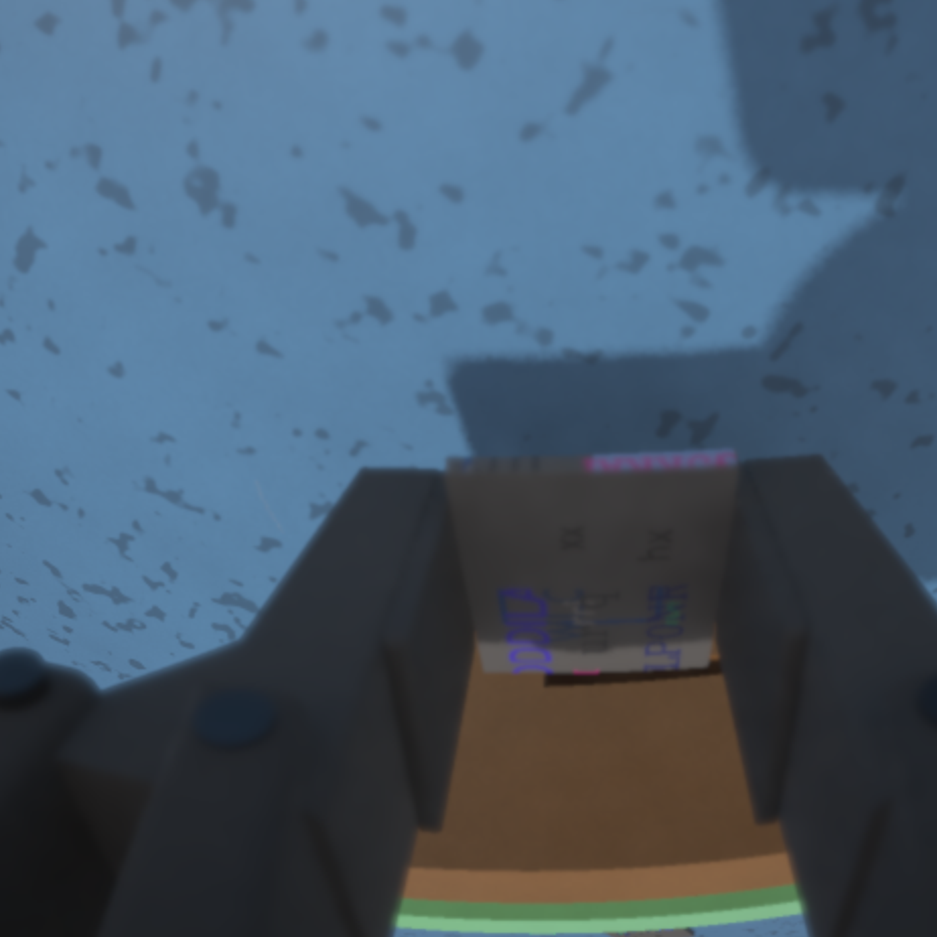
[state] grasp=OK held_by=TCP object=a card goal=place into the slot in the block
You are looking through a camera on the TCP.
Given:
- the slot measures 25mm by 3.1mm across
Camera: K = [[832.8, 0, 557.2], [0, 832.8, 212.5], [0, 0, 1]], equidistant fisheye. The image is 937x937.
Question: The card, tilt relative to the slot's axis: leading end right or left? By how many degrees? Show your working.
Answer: Leading end at x=595, y=664
30 mm back along its center line: x=591, y=479
If it were straight, that would be at x=569, y=480
The difference has a component of 22.7 px right
At about 12.06 px/mm, that's 22.7 / 12.06 = 1.9 mm
Its back end leans asin(1.9 / 30) = 4° that way, so its leading end points left
Answer: 4 deg left
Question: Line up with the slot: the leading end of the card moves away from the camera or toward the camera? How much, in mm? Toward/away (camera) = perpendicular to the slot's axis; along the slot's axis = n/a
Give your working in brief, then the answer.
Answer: Leading end at x=595, y=664, slot at x=643, y=671
Gap along the axis ≈ 14.0 mm
Pushed straight in, it lands at x=604, y=721
Its miss has a component of 45.2 px toward the camera
Scale that way ≈ 6.75 px/mm
Offset = 45.2 / 6.75 = 6.7 mm
Answer: 6.7 mm away
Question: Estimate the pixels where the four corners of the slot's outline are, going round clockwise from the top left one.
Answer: x=544, y=666, x=741, y=651, x=744, y=672, x=543, y=687
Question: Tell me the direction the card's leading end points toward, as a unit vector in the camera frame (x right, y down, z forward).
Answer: [0.04, 0.88, 0.47]
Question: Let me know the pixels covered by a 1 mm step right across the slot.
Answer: 8.0
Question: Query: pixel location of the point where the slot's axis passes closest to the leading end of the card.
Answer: x=639, y=611
